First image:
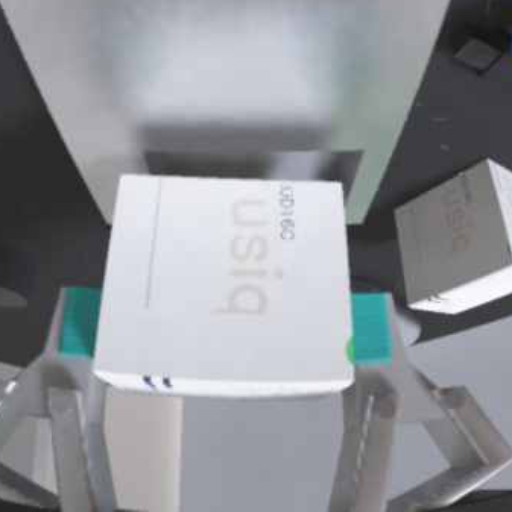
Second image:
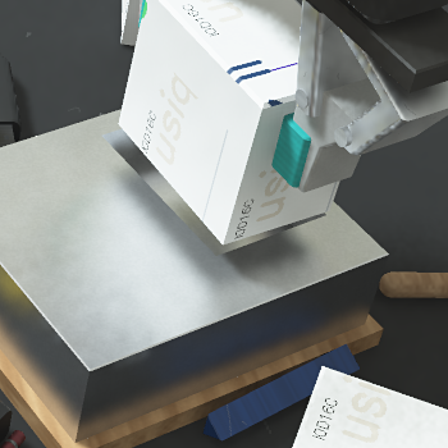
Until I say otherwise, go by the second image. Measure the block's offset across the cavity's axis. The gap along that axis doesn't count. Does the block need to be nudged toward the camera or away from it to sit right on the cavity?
Away from it

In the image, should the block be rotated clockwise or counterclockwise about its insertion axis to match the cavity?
counterclockwise

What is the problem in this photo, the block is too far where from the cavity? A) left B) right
B

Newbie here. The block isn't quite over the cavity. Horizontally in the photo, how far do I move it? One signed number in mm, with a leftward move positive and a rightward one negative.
+2.1 mm
